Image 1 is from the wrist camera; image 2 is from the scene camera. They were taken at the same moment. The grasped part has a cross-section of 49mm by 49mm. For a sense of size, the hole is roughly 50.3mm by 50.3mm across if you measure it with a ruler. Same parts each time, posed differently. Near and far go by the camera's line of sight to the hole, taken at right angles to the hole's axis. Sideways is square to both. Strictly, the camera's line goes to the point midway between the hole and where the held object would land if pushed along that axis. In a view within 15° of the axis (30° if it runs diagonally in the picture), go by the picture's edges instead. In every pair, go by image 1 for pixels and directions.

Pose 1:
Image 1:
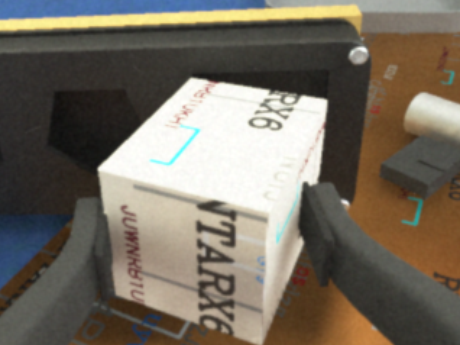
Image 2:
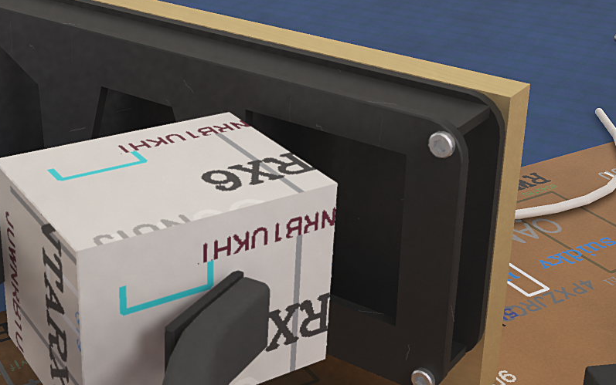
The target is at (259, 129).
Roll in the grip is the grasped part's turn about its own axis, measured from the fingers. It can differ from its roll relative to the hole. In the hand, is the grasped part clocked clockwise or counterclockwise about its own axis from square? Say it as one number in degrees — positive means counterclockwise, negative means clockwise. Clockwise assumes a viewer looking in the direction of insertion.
0
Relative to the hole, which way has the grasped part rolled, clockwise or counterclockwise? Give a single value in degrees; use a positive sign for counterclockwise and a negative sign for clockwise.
-1
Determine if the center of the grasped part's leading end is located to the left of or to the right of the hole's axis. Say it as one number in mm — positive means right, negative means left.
-2.6

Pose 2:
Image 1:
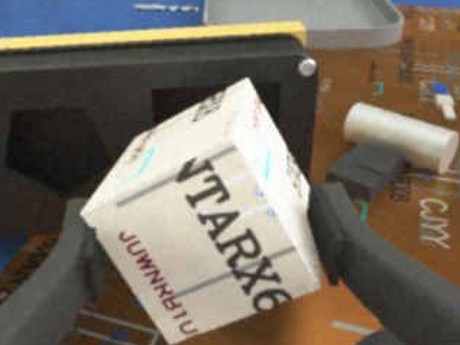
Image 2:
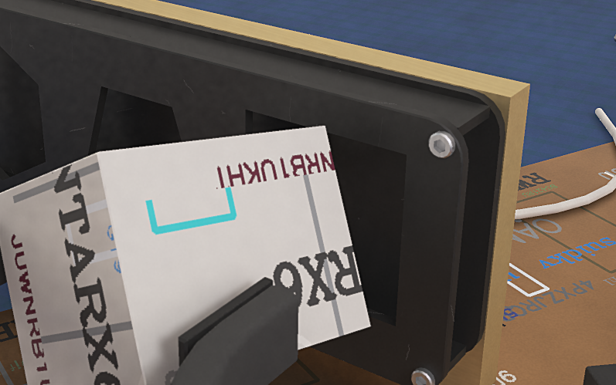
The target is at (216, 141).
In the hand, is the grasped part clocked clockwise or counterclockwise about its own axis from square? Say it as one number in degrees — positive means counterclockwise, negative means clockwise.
28
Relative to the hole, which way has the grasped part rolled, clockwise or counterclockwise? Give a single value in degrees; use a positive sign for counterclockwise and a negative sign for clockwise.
29
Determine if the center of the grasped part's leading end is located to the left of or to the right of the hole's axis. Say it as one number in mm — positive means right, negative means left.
0.3

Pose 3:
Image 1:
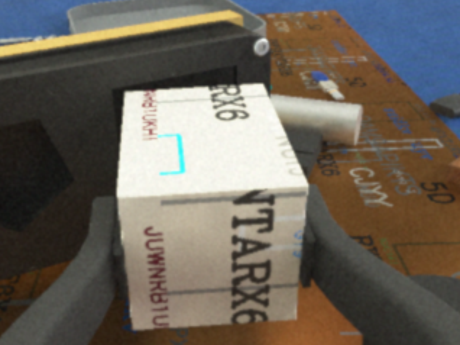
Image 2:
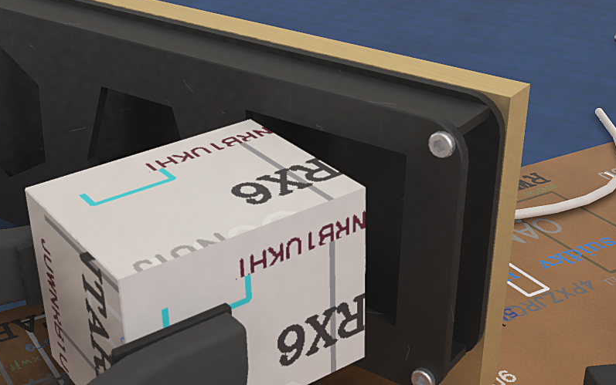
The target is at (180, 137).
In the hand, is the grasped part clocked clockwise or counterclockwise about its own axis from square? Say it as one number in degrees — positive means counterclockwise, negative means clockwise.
0
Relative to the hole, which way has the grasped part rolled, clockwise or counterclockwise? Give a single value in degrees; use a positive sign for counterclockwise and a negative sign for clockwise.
0
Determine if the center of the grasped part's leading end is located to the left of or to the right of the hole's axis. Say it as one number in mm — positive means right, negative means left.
1.6

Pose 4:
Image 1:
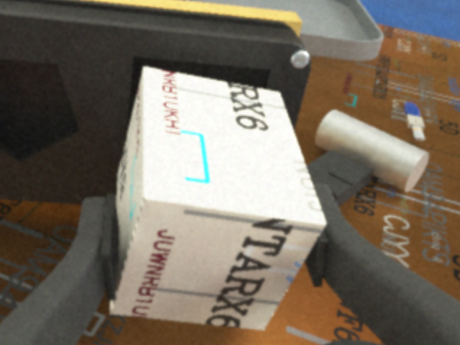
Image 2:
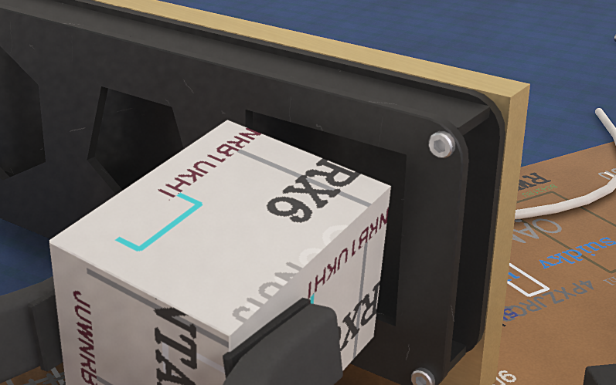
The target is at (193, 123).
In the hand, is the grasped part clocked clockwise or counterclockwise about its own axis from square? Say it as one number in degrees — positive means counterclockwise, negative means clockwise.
-16
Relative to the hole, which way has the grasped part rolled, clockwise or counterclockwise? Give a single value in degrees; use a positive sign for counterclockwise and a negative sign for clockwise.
-7
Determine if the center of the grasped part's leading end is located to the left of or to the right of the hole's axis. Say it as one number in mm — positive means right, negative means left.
0.0

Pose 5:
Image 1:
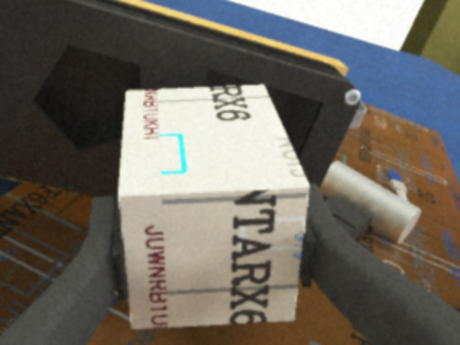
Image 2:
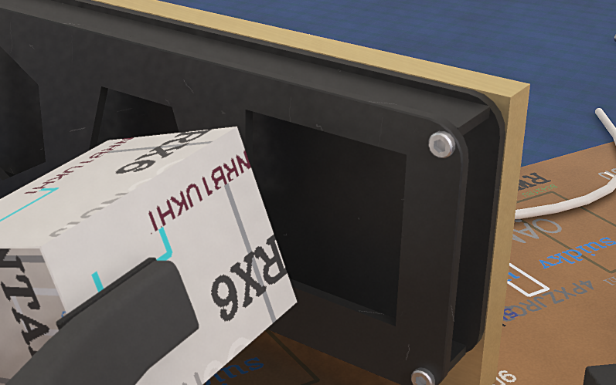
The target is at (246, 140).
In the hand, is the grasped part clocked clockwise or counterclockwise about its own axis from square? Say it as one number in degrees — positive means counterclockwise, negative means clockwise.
-1
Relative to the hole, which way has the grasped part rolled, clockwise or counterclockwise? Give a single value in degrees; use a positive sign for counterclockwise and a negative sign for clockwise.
19
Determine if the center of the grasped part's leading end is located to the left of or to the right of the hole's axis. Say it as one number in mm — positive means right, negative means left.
-19.7

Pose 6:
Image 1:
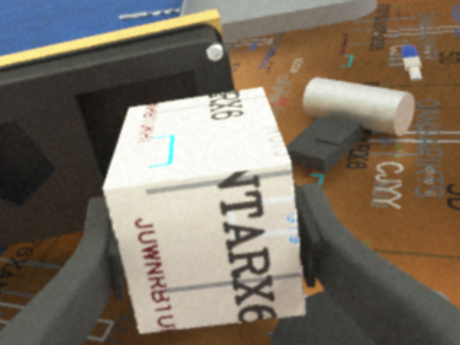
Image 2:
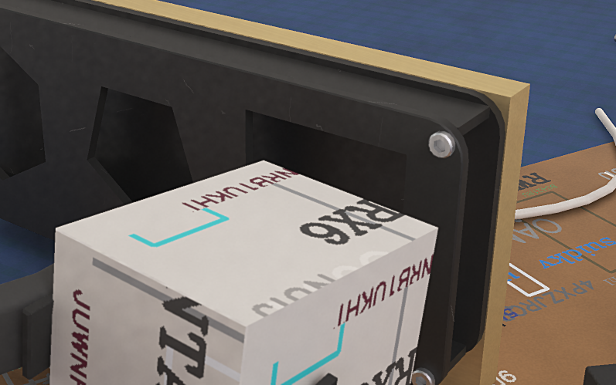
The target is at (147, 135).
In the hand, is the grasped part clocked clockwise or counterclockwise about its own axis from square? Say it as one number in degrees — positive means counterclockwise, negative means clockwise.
7
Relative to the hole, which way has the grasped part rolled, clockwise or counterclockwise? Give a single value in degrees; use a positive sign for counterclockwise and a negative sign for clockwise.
-2
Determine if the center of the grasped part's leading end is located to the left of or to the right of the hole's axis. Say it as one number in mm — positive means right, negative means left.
22.6
